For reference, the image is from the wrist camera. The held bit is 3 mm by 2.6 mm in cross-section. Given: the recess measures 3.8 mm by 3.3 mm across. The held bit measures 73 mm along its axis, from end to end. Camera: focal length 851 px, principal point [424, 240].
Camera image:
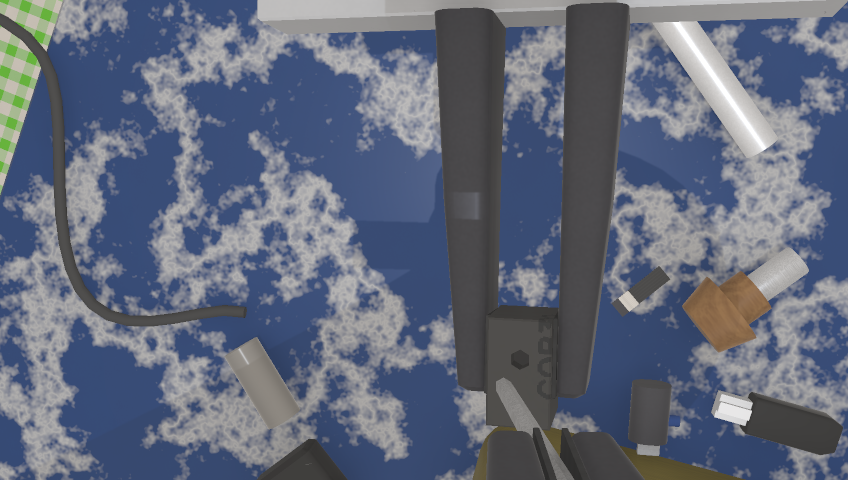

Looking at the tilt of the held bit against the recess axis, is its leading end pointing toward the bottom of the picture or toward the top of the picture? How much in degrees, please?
Down, 4°
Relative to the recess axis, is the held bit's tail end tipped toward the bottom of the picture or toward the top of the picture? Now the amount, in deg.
Up, 4°
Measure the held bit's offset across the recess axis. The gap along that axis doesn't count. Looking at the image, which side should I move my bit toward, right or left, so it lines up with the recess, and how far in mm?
Right, 1.9 mm
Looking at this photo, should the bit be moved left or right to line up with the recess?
It should be moved right.
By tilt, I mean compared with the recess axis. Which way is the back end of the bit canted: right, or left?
It's canted right.
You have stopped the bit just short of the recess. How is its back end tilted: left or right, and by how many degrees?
Right, 15°
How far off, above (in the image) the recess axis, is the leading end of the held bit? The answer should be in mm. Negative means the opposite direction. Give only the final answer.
-3.2
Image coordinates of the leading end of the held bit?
[503, 385]
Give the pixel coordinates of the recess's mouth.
[520, 359]
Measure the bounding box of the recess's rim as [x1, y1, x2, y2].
[511, 350, 529, 369]
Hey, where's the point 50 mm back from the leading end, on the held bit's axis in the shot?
[548, 463]
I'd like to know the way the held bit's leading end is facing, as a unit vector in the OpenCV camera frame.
[-0.02, -0.01, 1.00]
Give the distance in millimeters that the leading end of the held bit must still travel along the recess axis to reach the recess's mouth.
Unclear from nearly end-on: roughly 3 to 20 mm. A look from the side would settle it.
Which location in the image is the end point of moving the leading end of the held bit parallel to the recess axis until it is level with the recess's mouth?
[509, 376]
